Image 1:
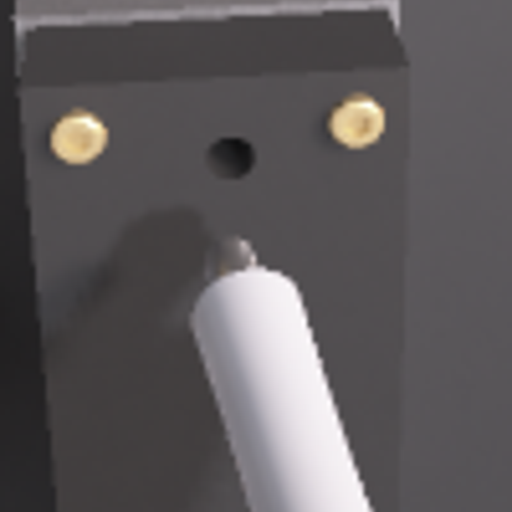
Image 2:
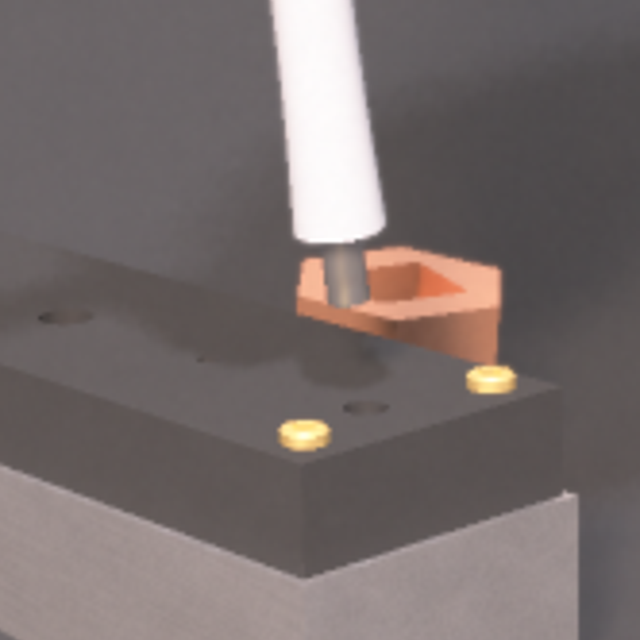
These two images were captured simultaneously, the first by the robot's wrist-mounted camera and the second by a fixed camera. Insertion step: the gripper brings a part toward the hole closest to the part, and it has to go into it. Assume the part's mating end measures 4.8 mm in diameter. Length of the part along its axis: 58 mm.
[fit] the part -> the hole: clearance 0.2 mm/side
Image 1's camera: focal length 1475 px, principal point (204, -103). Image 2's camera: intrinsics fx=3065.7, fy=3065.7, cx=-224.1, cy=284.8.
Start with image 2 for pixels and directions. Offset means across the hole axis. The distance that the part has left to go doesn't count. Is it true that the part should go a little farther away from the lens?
No
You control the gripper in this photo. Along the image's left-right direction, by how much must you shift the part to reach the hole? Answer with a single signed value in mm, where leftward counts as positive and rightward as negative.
-1.6 mm
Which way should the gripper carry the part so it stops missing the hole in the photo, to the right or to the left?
It should carry it to the right.
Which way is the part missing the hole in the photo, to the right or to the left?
It's missing it to the left.
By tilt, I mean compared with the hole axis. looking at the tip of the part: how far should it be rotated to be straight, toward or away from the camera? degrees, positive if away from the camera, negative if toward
-5°
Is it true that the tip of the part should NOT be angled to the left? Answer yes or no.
no
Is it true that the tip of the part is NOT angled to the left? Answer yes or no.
yes
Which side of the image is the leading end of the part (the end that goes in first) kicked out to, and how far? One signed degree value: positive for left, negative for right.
-5°
